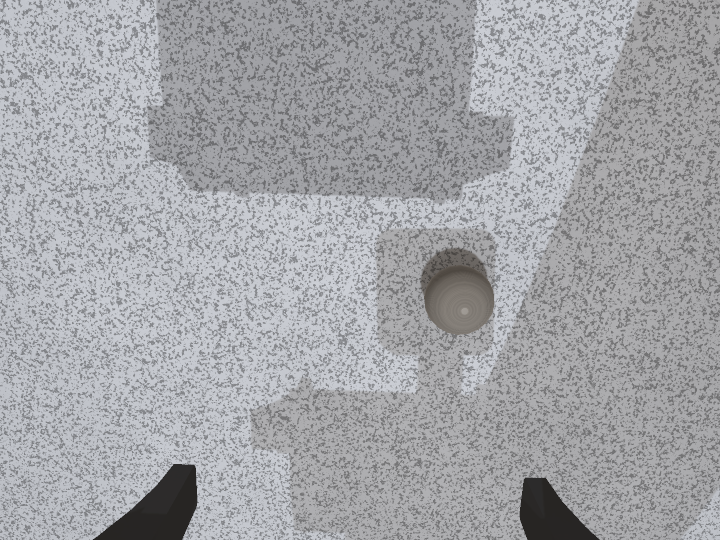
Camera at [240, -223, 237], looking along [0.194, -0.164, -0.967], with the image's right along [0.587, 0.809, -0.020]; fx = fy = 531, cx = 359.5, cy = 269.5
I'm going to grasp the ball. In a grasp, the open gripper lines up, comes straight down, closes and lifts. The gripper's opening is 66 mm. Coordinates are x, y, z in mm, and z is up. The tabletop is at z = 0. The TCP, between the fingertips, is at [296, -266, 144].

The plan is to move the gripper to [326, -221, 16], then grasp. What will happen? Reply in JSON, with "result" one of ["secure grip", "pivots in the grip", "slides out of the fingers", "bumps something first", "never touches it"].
{"result": "secure grip"}
